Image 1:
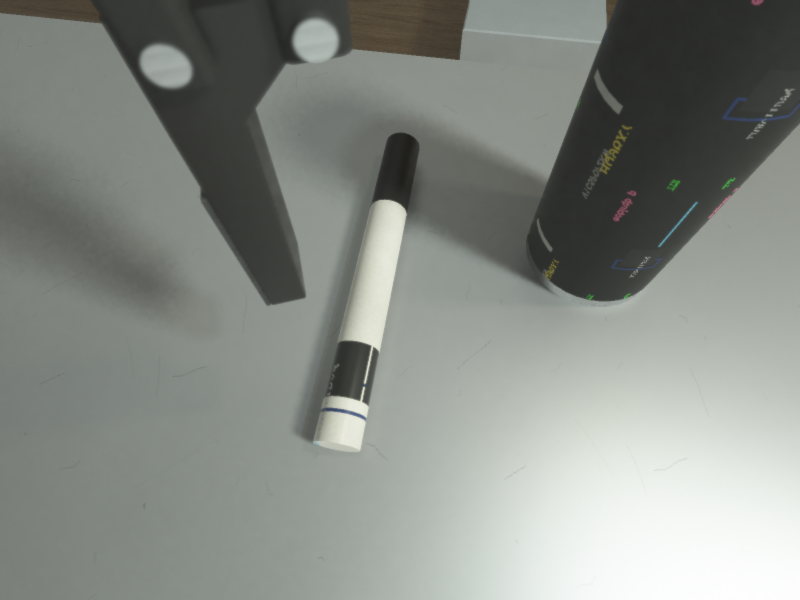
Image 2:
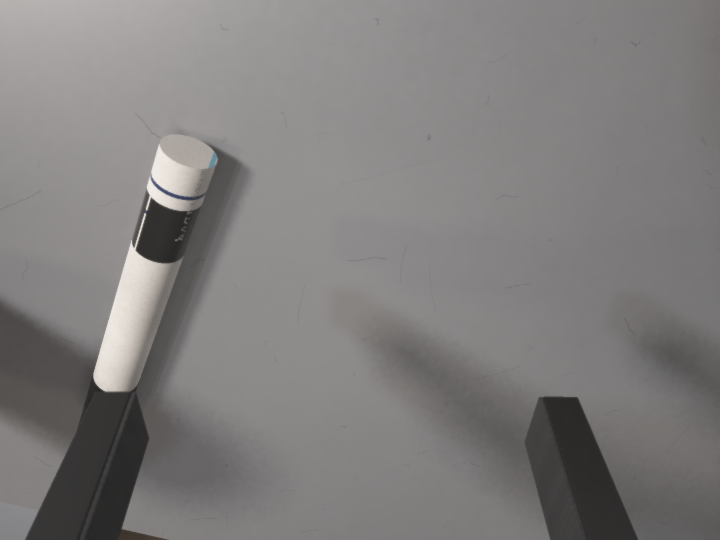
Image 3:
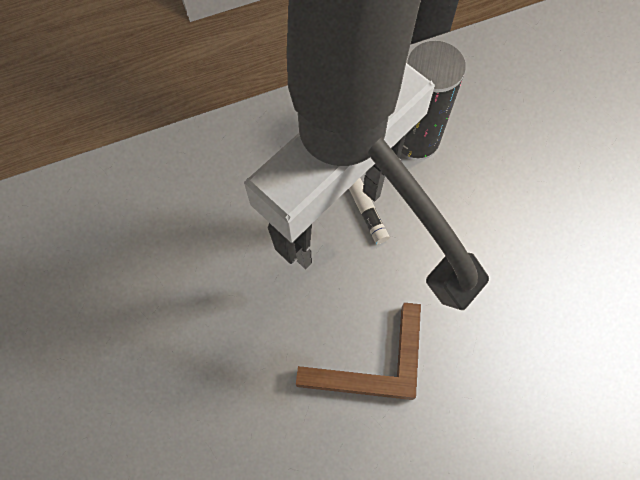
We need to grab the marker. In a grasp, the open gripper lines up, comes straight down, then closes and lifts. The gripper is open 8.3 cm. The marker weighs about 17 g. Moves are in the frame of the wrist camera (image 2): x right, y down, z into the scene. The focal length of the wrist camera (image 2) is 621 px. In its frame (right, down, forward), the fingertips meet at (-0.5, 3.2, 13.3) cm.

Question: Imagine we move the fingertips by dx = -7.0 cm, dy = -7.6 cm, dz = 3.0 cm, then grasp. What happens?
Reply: The fingers miss it, and close on air.

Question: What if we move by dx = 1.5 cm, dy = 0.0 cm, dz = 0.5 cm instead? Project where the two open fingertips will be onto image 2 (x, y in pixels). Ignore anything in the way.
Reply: (219, 410) and (593, 414)

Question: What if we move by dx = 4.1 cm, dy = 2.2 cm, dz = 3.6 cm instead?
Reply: (341, 466) and (643, 469)
